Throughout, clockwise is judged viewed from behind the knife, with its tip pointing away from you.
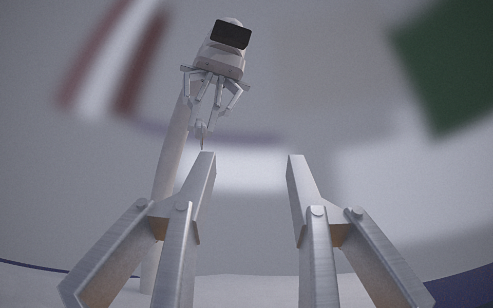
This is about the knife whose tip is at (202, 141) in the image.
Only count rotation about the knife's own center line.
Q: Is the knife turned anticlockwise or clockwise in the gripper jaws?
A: Clockwise
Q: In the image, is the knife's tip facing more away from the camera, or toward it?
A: Toward
